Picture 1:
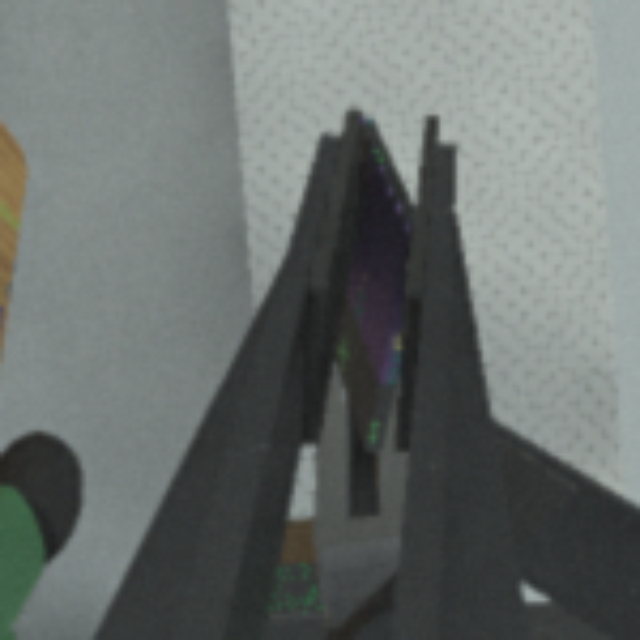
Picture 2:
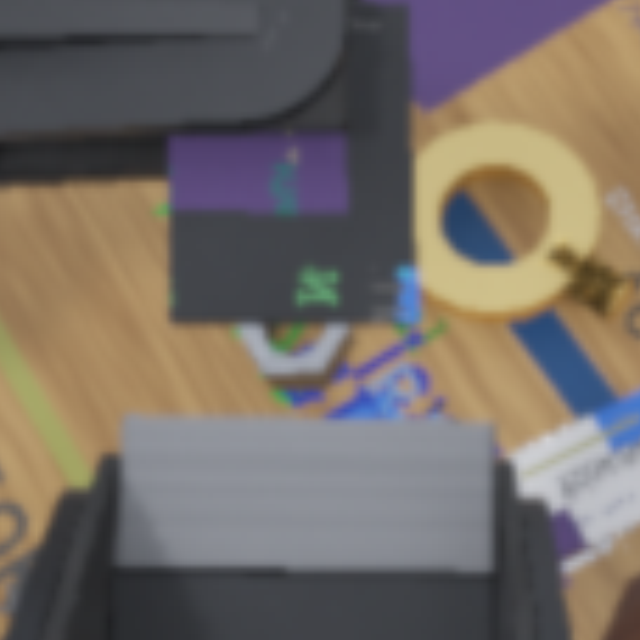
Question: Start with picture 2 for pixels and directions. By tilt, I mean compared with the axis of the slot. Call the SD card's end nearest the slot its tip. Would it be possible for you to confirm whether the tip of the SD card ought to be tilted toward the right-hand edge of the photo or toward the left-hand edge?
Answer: It ought to be tilted toward the left-hand edge.

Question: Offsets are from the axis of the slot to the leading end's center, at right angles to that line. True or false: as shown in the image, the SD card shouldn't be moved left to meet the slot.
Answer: True

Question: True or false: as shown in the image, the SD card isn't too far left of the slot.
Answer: False

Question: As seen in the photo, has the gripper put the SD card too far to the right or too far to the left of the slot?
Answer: It has put it too far to the left.

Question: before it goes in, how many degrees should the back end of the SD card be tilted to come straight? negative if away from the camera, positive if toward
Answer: -14°

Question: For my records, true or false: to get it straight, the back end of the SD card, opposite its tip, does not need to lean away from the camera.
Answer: False

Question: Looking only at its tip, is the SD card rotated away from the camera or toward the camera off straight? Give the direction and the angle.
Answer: Away from the camera, 14°
